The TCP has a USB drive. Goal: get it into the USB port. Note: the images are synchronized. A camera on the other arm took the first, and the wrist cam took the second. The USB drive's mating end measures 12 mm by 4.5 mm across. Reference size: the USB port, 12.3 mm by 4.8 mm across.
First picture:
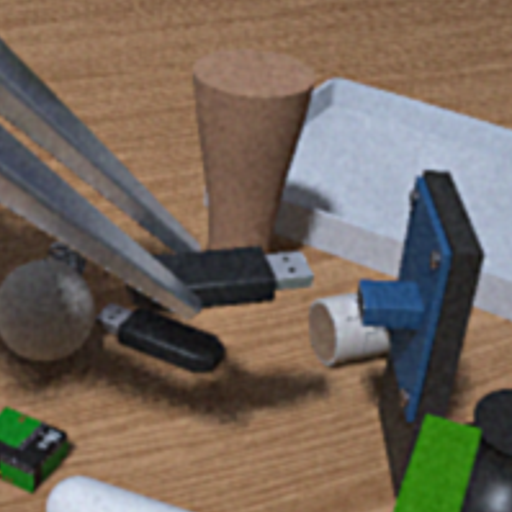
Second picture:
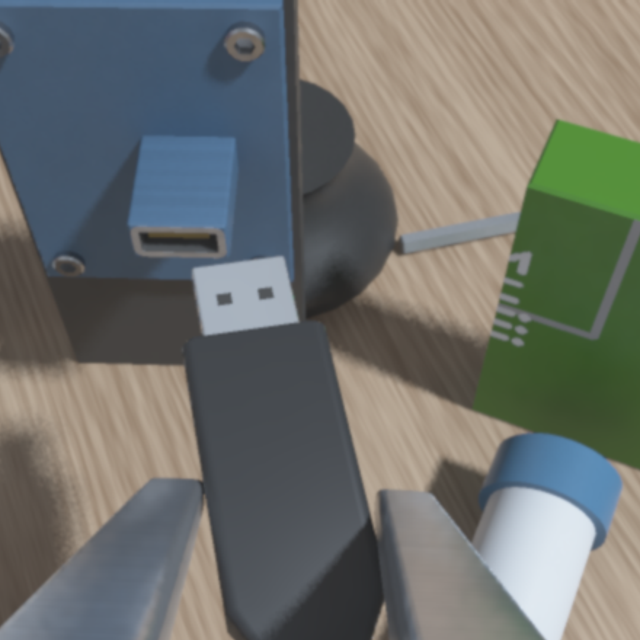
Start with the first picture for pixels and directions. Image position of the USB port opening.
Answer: (360, 302)
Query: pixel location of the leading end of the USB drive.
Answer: (306, 269)
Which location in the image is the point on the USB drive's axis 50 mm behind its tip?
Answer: (138, 285)
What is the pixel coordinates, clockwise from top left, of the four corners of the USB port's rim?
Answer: (359, 285), (364, 307), (361, 320), (356, 297)
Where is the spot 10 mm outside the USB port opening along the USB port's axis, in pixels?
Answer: (329, 301)
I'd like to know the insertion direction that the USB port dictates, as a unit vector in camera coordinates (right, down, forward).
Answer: [1.00, 0.05, -0.07]
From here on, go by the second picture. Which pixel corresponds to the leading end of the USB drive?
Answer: (238, 271)
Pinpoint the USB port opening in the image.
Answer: (179, 242)
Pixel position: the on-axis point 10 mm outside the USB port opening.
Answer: (172, 293)
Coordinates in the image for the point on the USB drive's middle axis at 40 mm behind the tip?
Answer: (295, 552)
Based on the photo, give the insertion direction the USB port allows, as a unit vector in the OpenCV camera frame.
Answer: [0.05, -0.87, 0.49]
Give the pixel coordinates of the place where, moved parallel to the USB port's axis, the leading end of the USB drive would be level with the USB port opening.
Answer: (249, 156)
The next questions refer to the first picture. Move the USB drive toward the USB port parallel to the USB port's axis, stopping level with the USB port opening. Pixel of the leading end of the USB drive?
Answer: (374, 272)
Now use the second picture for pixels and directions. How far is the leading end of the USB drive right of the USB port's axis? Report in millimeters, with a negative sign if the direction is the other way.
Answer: +9
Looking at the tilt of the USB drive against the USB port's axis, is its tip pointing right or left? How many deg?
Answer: left, 13°
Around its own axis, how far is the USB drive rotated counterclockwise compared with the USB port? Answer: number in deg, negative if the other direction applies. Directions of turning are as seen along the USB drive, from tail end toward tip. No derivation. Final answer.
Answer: -3
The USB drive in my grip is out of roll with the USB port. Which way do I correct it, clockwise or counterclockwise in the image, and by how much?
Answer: Counterclockwise, by 3°.
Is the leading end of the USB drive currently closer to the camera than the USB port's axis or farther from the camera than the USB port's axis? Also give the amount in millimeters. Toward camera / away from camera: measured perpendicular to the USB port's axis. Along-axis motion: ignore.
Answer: closer, 21 mm
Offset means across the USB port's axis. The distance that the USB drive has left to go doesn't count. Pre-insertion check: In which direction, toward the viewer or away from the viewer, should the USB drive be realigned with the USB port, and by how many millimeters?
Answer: Away from the viewer, 21 mm
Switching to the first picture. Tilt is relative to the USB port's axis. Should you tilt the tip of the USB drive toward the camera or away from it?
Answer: toward
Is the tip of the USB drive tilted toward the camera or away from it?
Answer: away
